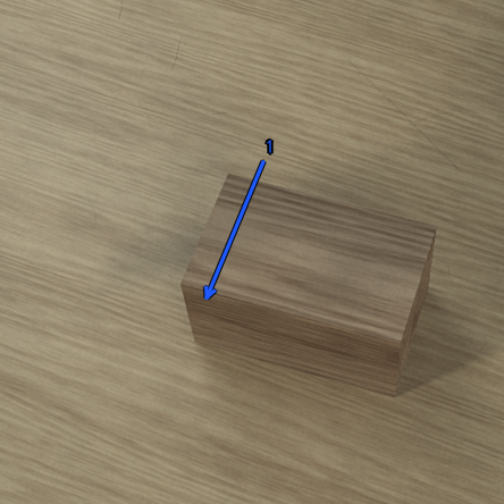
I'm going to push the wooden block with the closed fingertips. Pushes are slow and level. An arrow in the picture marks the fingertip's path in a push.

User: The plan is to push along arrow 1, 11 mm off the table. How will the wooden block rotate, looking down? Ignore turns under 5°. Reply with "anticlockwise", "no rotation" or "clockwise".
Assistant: anticlockwise
